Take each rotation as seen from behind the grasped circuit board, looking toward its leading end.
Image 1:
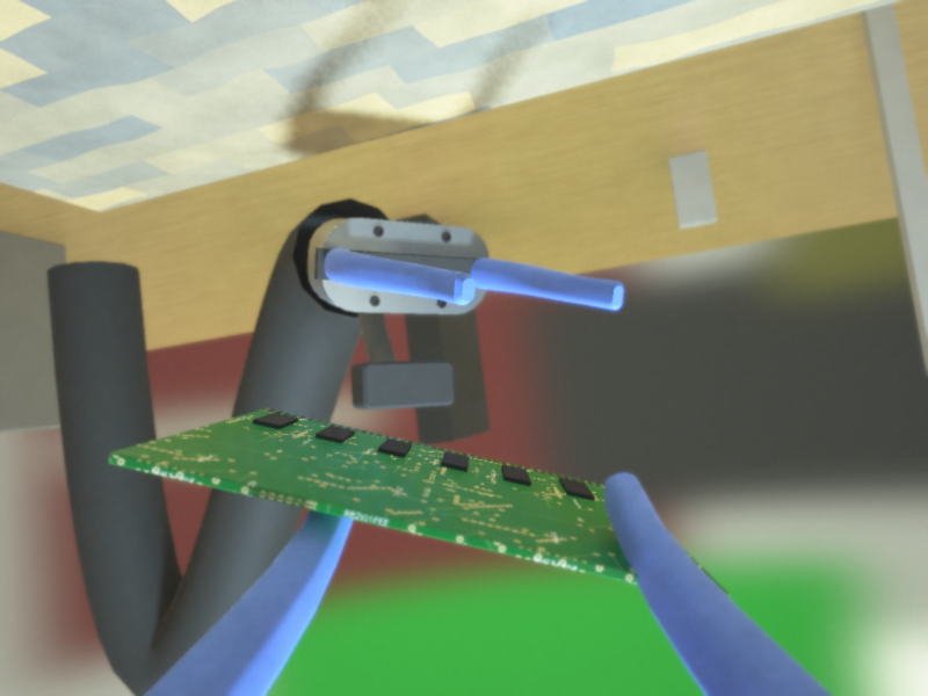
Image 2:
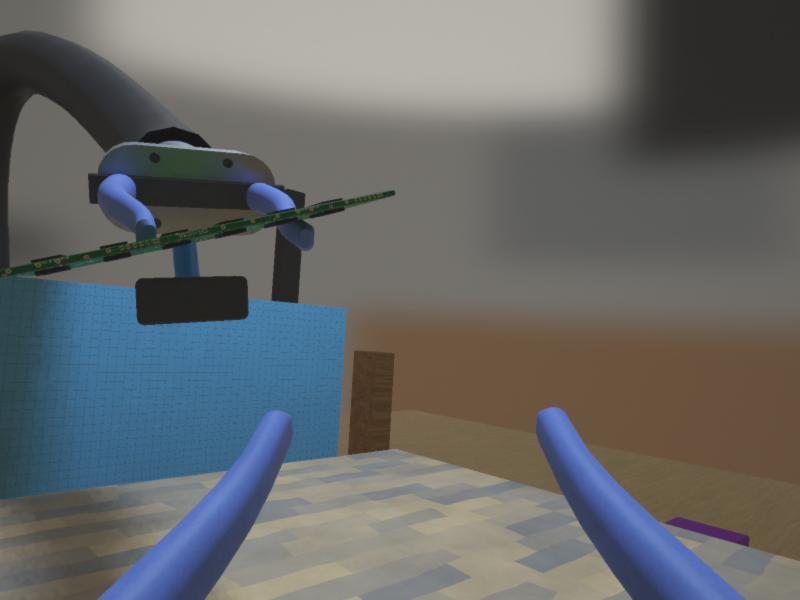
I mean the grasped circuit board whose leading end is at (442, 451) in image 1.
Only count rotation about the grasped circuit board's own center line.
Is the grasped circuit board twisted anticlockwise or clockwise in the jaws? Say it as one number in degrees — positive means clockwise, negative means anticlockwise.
13
